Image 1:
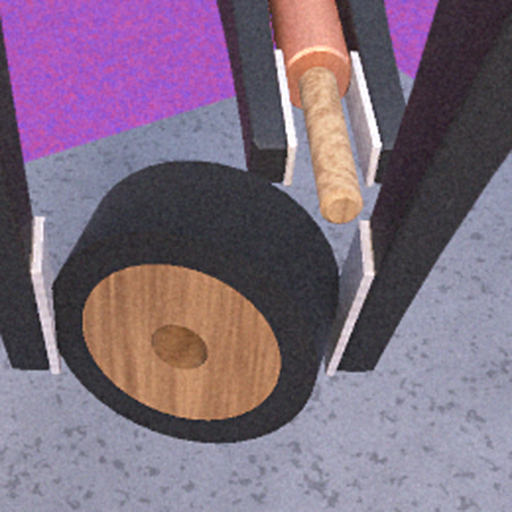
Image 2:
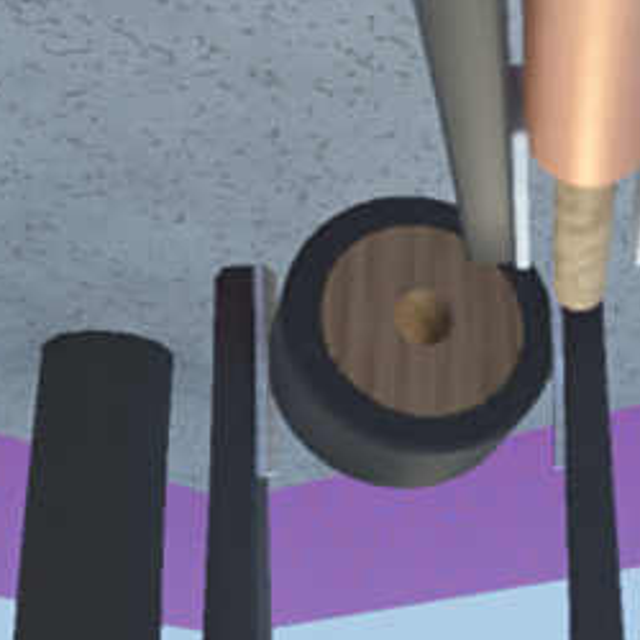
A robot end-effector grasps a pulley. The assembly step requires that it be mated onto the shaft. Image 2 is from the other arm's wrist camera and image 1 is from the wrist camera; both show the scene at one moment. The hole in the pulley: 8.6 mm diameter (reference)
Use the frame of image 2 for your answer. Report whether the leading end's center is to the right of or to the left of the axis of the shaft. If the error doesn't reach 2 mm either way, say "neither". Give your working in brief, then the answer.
Leading end at [424, 317], shaft at [578, 288]
Gap along the axis ≈ 13.0 mm
Pushed straight on, it lands at [415, 279]
Its miss has a component of 161.7 px left
Scale that way ≈ 7.54 px/mm
Offset = 161.7 / 7.54 = 21.4 mm
Final answer: Left
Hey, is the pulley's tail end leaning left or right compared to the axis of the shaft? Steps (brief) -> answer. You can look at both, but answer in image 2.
Leading end at [424, 317]
10 mm back along its center line: [409, 344]
If it were straight, that would be at [429, 344]
The difference has a component of 20.3 px left
At about 6.71 px/mm, that's 20.3 / 6.71 = 3.0 mm
Its tail end leans asin(3.0 / 10) = 17° that way, so its leading end points right
Final answer: Left
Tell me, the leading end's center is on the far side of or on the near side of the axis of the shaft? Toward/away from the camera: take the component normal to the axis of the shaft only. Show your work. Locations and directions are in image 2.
Image 2: leading end at [424, 317], shaft at [578, 288]
Image 1: leading end at [212, 271], shaft at [342, 210]
Let g be the gap along the axis, d the offset away from image 2's camera, and s the offset to the right in image 2
s ≈ -21.4 mm
In image 2 it looks 5.5 mm out along the axis: 0.42 g - 0.9 d - 0.14 s = 5.5
In image 1 it looks 4.5 mm out along the axis: 0.62 g + 0.73 d + 0.28 s = 4.5
Solving: g = 13.0 mm, d = 3.3 mm
Final answer: Far side
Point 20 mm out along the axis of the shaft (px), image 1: [358, 293]
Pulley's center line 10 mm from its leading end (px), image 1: [194, 313]
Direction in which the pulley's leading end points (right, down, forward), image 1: [0.29, -0.72, 0.63]
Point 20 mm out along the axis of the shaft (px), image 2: [575, 345]
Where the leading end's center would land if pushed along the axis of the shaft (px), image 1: [209, 219]
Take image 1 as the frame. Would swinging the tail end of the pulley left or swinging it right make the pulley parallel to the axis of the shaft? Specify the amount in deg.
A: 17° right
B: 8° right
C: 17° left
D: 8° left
A
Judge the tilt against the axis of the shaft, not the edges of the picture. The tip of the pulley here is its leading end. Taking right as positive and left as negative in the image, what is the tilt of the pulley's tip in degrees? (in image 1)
17°
